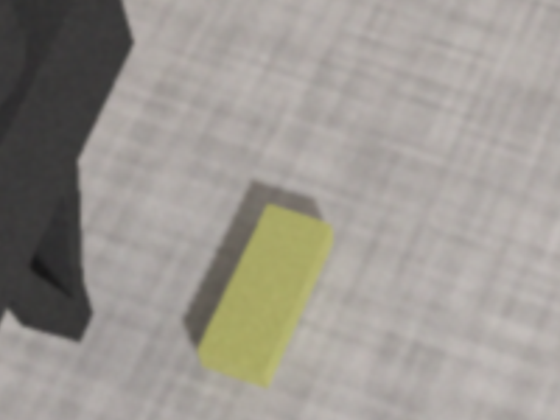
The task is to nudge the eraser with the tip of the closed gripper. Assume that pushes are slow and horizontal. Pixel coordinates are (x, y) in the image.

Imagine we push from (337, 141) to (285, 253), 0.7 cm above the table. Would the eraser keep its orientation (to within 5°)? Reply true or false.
true
